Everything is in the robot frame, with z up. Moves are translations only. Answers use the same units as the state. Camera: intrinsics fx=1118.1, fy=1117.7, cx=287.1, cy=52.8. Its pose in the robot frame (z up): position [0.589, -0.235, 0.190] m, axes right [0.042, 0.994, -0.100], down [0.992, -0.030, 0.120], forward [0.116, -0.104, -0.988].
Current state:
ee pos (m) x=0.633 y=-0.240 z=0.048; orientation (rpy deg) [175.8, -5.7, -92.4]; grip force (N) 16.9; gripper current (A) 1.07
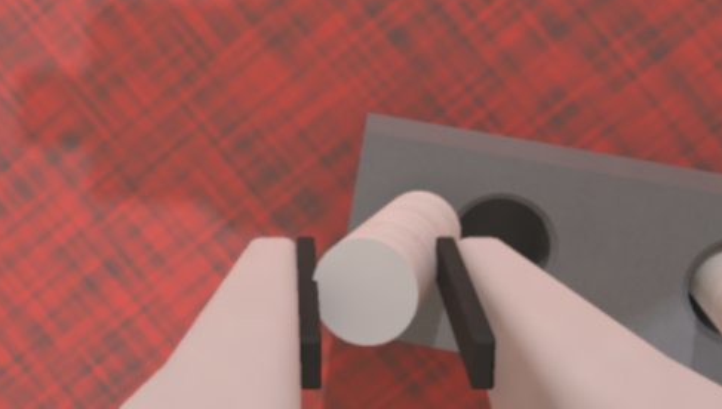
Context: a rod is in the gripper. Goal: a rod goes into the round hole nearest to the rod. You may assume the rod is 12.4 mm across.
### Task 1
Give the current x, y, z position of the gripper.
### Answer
x=0.633 y=-0.240 z=0.048
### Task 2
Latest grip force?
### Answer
16.9 N
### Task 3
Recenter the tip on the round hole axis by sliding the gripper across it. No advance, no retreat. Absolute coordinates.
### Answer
x=0.637 y=-0.227 z=0.048
